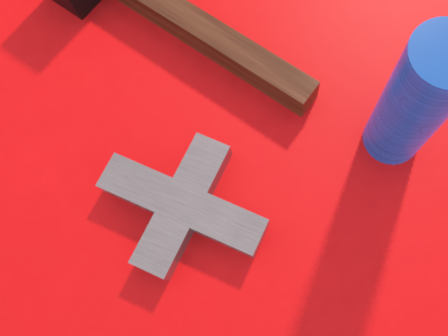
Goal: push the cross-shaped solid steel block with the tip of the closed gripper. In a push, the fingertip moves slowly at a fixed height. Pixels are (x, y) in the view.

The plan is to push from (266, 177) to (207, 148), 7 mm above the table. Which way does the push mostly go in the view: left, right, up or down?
left

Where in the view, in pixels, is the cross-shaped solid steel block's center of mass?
(183, 205)

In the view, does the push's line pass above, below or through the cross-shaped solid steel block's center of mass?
Above it

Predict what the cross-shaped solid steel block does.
It slides, and turns counterclockwise by about 20° (seen from above).
